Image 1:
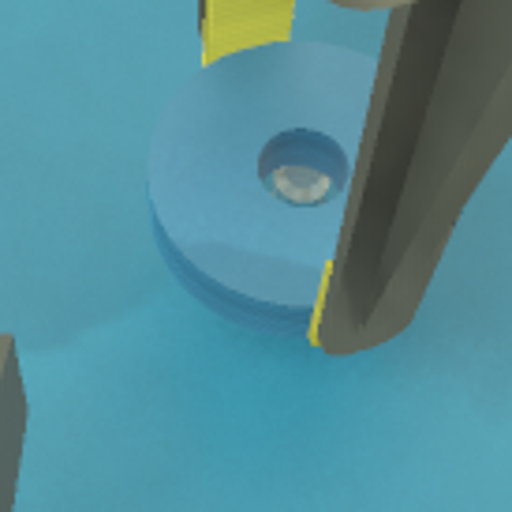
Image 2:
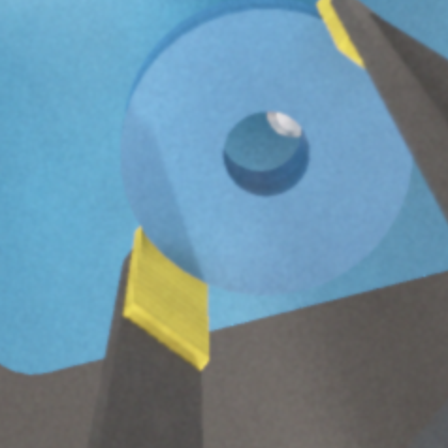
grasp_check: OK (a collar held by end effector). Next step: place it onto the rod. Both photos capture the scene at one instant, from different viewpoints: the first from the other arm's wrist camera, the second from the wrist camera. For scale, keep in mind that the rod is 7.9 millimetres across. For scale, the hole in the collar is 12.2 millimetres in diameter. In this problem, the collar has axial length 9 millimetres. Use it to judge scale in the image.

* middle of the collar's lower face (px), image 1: (297, 203)
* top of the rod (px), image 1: (303, 172)
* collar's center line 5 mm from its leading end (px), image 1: (300, 184)
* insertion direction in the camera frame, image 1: [-0.07, 0.42, 0.90]
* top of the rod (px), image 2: (294, 114)
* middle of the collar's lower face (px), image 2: (260, 131)
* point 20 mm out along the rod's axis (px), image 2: (310, 169)
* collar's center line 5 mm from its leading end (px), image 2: (263, 143)
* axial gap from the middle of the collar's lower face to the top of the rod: 1 mm
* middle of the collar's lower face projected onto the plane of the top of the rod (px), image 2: (260, 129)
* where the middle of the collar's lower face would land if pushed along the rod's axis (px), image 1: (297, 206)
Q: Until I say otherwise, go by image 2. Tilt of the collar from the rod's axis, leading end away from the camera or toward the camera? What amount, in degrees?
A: away, 1.3 degrees
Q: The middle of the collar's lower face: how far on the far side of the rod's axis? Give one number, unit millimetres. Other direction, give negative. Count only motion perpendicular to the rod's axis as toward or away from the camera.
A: +1
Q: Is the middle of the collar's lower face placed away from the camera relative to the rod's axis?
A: yes
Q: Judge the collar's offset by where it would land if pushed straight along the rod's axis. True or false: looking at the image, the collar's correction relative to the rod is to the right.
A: True
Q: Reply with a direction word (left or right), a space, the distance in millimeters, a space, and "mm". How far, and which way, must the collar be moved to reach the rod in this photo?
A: right 5 mm
